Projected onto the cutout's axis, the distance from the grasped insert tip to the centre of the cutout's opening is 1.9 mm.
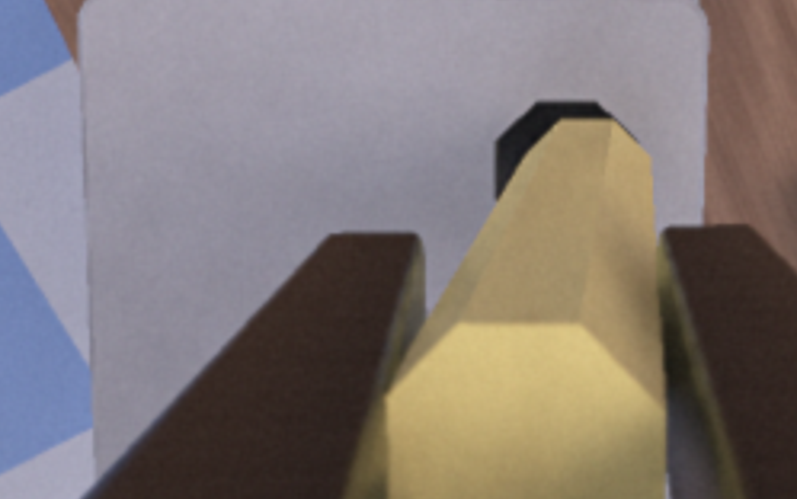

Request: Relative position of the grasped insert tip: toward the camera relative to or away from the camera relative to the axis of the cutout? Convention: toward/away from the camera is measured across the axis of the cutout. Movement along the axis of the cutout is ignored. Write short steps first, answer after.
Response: Tip at (587, 183), cutout at (566, 170)
Gap along the axis ≈ 1.9 mm
Pushed straight in, it lands at (587, 177)
Its miss has a component of 8.6 px away from the camera
Scale that way ≈ 8.09 px/mm
Offset = 8.6 / 8.09 = 1.1 mm
Final answer: away
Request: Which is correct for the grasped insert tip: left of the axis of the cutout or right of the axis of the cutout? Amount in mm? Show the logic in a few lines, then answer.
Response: Tip at (587, 183), cutout at (566, 170)
Gap along the axis ≈ 1.9 mm
Pushed straight in, it lands at (587, 177)
Its miss has a component of 21.0 px right
Scale that way ≈ 8.46 px/mm
Offset = 21.0 / 8.46 = 2.5 mm
Final answer: right, 2.5 mm
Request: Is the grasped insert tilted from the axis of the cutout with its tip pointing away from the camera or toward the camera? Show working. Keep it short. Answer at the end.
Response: Tip at (587, 183)
50 mm back along its center line: (567, 268)
If it were straight, that would be at (601, 388)
The difference has a component of 116.1 px toward the camera
At about 11.12 px/mm, that's 116.1 / 11.12 = 10.4 mm
Its tail end leans asin(10.4 / 50) = 12° that way, so its tip points away from the camera
Final answer: away
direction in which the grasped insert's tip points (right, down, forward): [0.03, 0.05, 1.00]
